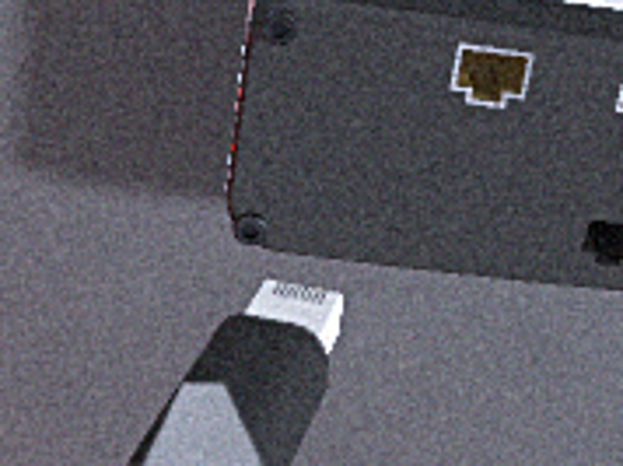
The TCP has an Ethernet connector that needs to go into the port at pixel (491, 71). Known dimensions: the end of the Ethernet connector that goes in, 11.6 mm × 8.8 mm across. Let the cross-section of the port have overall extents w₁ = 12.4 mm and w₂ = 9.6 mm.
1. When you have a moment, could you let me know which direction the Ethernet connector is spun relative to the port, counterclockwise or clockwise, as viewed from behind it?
Counterclockwise
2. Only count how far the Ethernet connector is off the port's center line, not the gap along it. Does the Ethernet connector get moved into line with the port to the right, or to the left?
right
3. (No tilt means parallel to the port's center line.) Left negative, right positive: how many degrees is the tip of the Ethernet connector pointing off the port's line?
15°
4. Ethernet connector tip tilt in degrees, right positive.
15
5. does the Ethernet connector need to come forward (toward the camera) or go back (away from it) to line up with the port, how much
forward, 11.3 mm
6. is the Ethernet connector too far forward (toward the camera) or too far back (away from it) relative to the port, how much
too far back, 11.3 mm
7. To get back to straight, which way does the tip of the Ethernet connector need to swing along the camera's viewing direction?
Toward the camera
